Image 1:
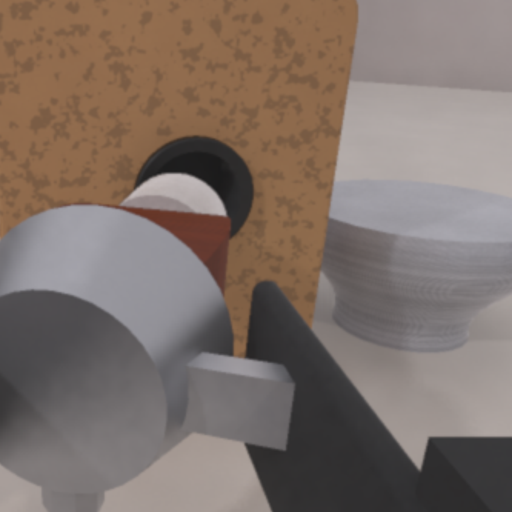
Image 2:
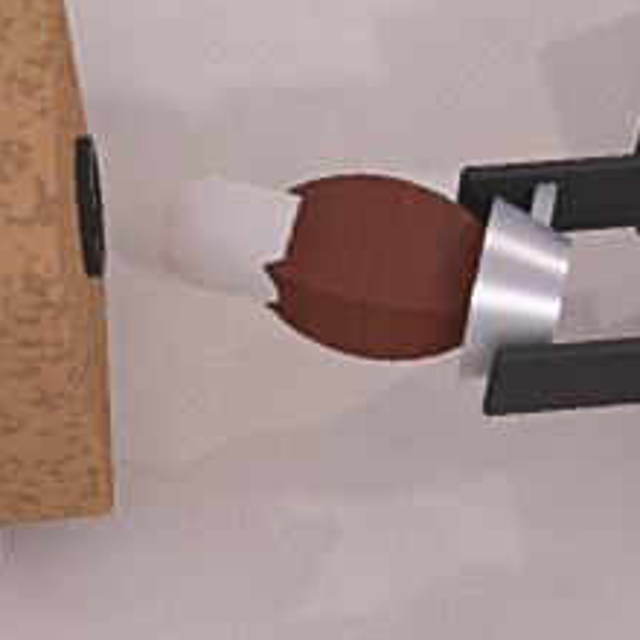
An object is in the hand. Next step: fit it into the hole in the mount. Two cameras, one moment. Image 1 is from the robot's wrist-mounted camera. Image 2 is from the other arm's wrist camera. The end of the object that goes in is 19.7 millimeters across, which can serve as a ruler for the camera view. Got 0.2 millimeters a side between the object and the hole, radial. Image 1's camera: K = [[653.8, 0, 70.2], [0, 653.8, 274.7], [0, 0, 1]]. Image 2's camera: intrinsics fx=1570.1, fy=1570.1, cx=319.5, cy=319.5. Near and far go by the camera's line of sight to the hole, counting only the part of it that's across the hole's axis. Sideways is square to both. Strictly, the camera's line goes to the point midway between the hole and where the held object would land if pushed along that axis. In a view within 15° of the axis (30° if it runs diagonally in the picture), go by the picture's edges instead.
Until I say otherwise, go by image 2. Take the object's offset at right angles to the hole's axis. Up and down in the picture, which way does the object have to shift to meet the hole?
Up
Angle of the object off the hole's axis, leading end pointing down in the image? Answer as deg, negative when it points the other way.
-16
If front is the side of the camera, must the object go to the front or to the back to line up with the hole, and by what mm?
To the back, 3 mm.
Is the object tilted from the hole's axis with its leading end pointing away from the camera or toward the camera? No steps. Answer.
Away
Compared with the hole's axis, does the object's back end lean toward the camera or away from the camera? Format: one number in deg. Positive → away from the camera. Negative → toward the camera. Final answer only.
-12
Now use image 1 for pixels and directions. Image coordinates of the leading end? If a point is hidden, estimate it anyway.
[179, 217]
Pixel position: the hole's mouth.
[194, 198]
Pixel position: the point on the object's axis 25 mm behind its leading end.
[151, 258]
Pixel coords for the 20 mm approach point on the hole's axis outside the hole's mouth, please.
[213, 226]
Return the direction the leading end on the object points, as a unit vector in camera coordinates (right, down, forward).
[0.33, -0.34, 0.88]
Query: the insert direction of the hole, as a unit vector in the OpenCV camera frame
[0.00, -0.37, 0.93]
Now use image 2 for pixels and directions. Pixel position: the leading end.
[172, 225]
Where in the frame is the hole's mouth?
[98, 206]
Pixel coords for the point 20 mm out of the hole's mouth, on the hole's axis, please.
[209, 197]
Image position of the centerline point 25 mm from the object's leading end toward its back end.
[307, 253]
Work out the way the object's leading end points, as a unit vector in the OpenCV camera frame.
[-0.97, -0.21, 0.11]
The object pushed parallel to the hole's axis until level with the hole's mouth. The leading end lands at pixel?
[99, 231]
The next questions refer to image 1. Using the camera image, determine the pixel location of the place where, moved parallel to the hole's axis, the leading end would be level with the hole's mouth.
[170, 200]
